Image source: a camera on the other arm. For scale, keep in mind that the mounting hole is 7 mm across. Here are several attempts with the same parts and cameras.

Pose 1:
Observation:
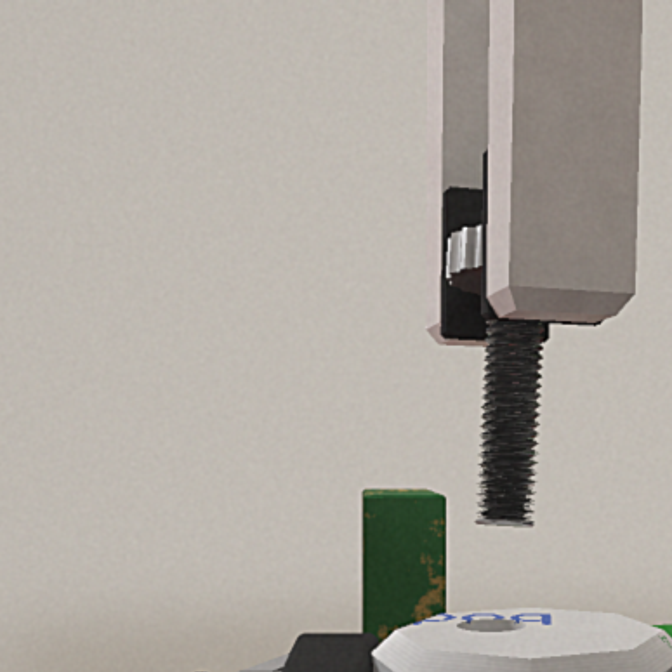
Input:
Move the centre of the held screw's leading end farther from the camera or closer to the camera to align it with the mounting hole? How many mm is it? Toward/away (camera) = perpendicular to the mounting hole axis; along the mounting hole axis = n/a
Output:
farther, 1.5 mm
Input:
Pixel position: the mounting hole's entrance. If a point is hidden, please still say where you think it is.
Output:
(491, 625)
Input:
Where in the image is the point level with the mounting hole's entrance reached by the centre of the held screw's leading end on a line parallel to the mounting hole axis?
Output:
(504, 628)
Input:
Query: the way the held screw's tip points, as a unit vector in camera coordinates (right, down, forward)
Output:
[-0.05, 0.99, -0.13]
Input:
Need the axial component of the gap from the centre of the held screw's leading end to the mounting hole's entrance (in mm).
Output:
10.0 mm

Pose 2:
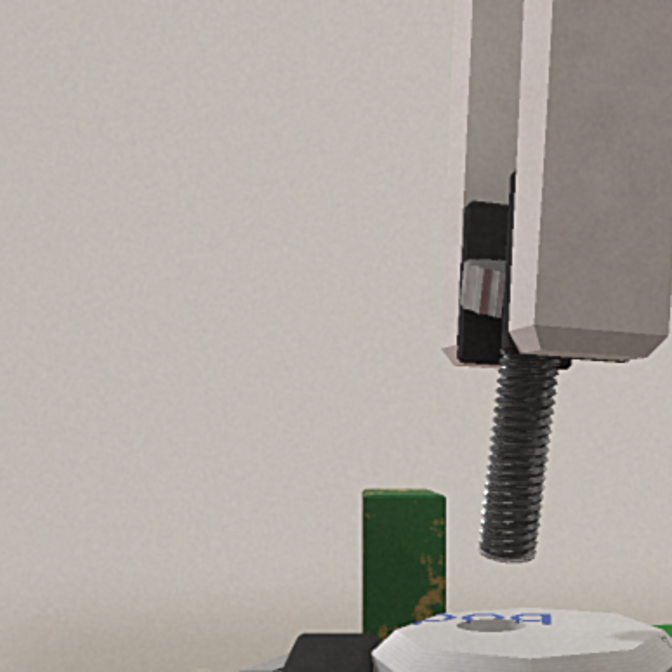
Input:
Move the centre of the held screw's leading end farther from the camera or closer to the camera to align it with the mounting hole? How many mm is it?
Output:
closer, 0.4 mm
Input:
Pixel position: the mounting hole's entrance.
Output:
(491, 625)
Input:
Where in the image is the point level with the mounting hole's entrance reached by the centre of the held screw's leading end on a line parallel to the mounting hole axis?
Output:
(506, 624)
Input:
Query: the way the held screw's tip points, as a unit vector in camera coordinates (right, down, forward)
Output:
[-0.12, 0.97, 0.22]
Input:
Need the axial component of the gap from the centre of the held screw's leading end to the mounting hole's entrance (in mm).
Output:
7.0 mm

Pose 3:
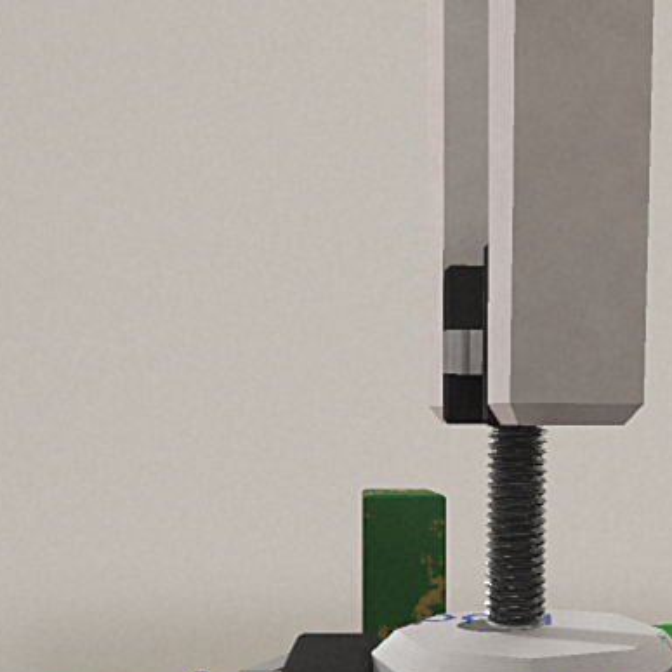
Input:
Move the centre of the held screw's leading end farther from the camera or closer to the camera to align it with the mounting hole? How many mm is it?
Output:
farther, 2.3 mm
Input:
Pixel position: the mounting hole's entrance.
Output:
(491, 625)
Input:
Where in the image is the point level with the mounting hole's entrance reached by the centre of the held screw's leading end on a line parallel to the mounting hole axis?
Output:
(515, 629)
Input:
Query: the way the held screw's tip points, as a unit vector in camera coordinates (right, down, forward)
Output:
[-0.01, 1.00, 0.05]
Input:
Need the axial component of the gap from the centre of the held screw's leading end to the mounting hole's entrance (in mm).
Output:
0.6 mm

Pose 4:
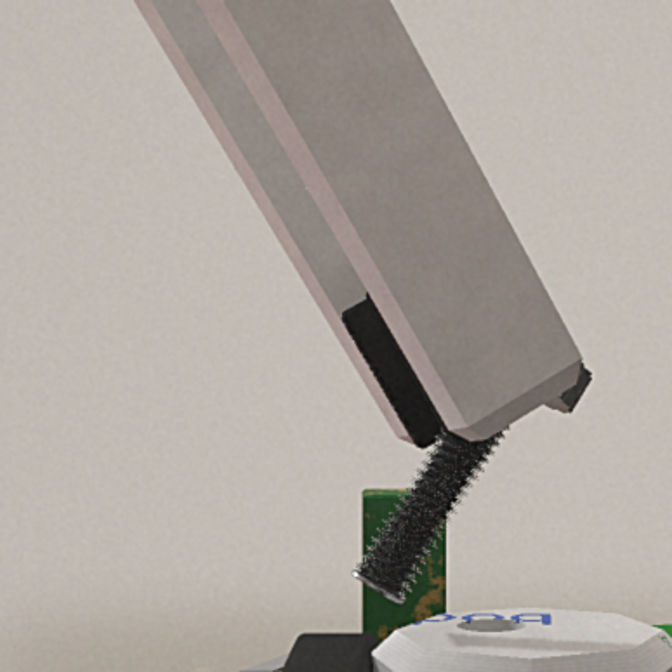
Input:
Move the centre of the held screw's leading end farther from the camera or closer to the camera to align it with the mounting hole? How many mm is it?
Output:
farther, 3.1 mm
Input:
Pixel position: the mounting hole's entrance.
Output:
(491, 625)
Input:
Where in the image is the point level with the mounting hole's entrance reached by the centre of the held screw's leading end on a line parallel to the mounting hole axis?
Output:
(376, 633)
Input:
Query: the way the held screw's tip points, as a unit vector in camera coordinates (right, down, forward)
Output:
[-0.52, 0.85, -0.12]
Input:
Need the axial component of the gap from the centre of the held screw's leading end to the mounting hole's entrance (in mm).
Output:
4.2 mm

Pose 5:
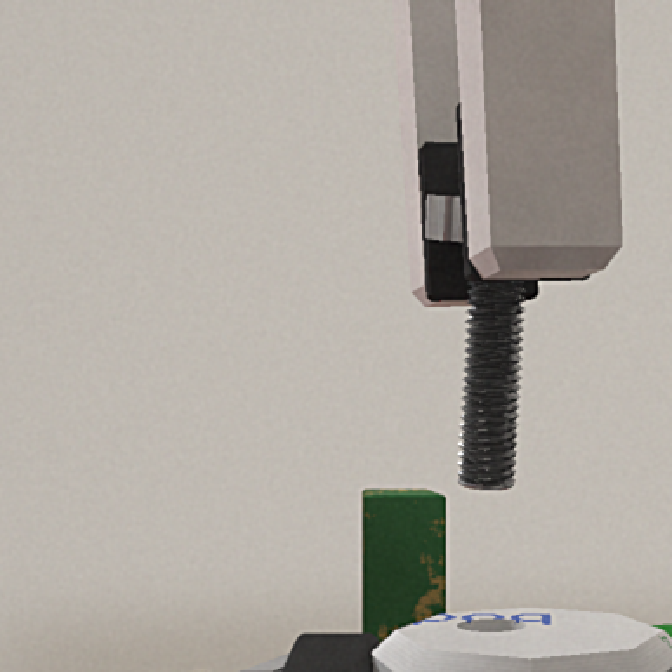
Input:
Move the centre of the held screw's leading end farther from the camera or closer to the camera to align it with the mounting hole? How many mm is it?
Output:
closer, 2.4 mm
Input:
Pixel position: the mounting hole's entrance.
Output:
(491, 625)
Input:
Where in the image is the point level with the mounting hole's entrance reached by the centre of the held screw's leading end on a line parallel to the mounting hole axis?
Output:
(486, 620)
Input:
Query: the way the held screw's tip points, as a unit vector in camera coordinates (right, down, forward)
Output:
[-0.06, 0.98, 0.18]
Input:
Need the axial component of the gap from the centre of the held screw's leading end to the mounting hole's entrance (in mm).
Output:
13.8 mm

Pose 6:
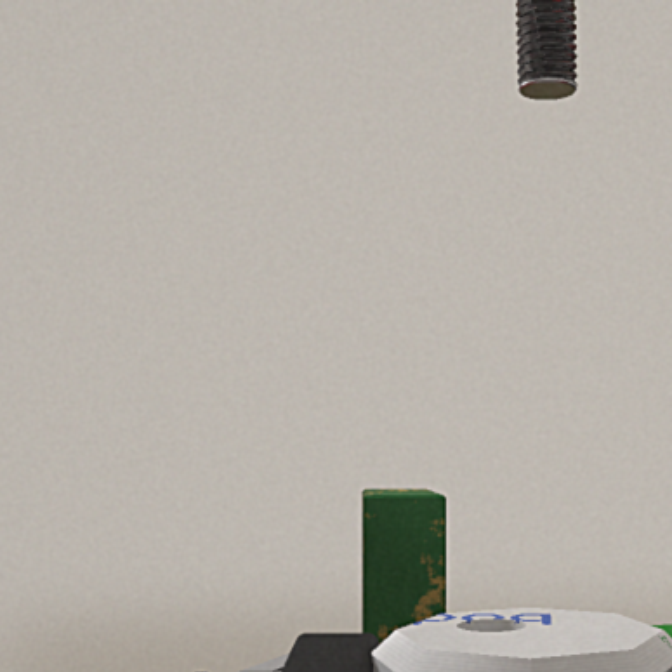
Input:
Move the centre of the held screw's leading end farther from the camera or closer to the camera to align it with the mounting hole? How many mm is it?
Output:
farther, 1.3 mm
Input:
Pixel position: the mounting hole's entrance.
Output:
(491, 625)
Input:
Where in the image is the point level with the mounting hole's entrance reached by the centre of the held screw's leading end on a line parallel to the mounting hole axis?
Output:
(547, 627)
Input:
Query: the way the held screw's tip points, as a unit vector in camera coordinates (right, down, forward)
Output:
[0.02, 1.00, -0.04]
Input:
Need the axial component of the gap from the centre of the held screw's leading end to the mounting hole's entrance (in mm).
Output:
52.5 mm

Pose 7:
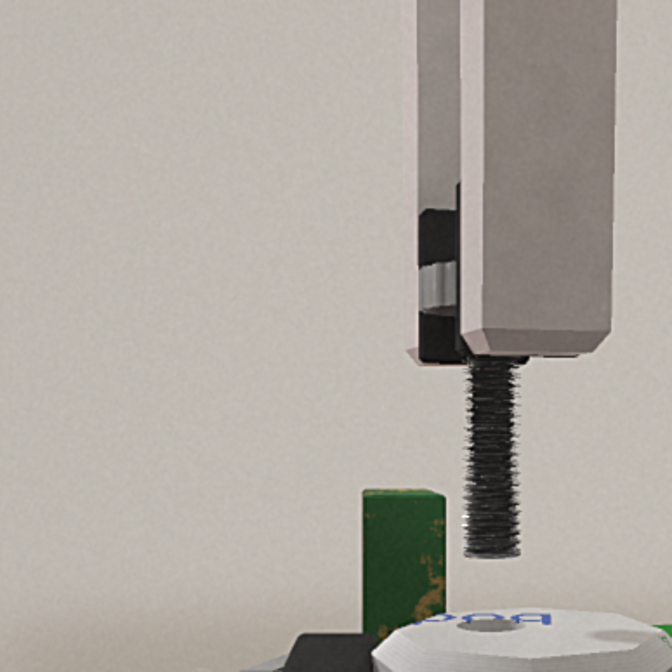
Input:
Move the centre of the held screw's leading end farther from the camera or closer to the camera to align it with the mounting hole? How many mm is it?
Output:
0.0 mm
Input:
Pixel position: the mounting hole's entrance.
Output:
(491, 625)
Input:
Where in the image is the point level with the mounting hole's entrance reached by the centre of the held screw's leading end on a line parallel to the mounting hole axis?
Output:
(491, 625)
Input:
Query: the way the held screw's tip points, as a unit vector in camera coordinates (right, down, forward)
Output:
[0.00, 1.00, 0.00]
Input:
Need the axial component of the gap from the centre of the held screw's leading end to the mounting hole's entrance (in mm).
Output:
6.9 mm

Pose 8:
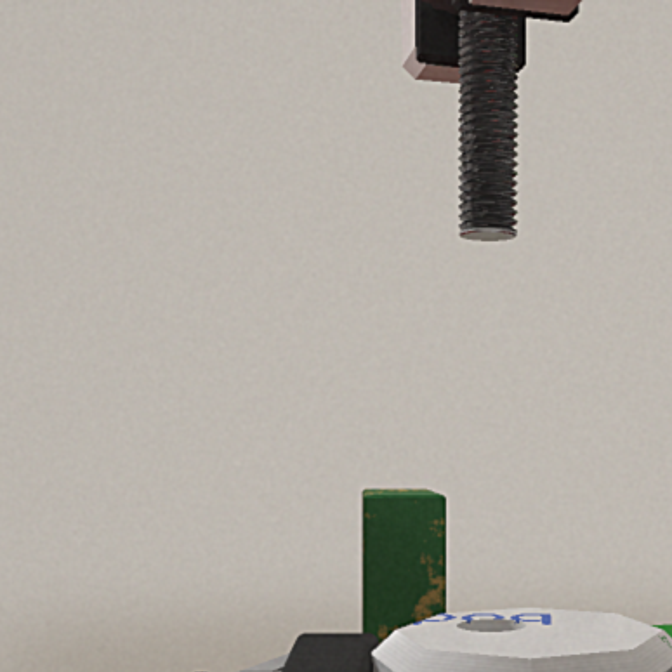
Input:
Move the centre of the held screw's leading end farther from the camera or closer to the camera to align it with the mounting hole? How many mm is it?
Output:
farther, 0.1 mm
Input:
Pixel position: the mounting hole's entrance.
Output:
(491, 625)
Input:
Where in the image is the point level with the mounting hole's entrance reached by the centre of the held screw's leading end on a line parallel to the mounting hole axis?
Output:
(487, 625)
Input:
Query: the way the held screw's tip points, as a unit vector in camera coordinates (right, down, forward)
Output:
[0.00, 1.00, 0.00]
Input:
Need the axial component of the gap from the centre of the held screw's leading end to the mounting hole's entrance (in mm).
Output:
38.4 mm
